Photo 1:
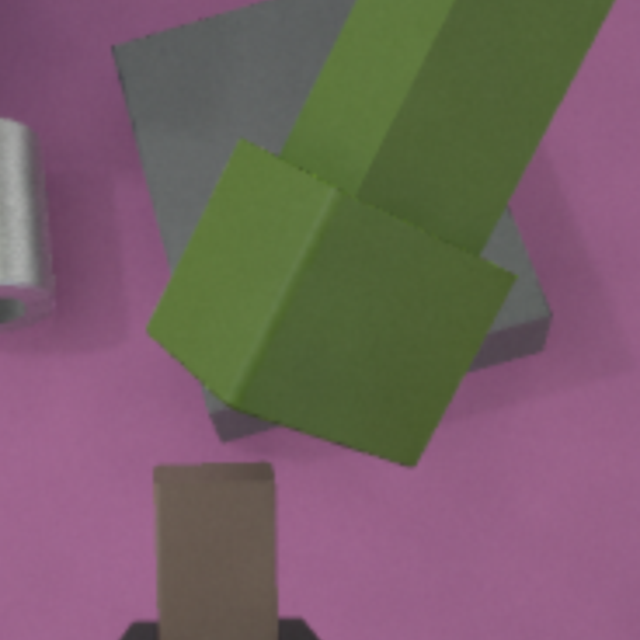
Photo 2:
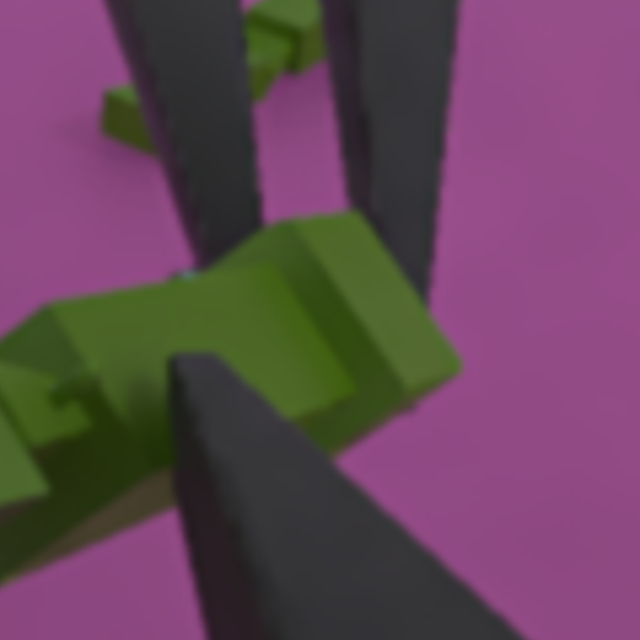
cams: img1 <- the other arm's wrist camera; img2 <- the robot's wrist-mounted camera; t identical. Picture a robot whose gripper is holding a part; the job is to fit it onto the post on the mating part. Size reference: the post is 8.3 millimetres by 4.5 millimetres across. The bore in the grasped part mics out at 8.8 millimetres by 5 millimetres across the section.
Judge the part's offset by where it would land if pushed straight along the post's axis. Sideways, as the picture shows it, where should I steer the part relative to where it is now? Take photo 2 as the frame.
Further right

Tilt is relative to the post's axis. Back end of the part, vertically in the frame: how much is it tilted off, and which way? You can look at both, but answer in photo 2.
3°, down

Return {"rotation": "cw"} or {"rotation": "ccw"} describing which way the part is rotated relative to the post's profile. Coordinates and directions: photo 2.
{"rotation": "ccw"}

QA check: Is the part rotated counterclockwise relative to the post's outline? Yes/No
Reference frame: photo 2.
Yes

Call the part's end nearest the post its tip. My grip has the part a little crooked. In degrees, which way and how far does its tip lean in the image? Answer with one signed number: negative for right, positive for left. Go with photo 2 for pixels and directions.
-28°
